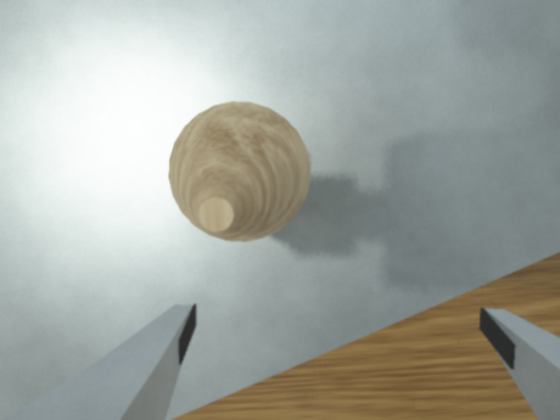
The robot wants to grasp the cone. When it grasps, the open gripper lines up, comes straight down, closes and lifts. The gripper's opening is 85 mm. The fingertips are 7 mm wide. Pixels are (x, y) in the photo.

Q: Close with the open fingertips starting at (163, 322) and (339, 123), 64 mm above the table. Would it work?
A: No
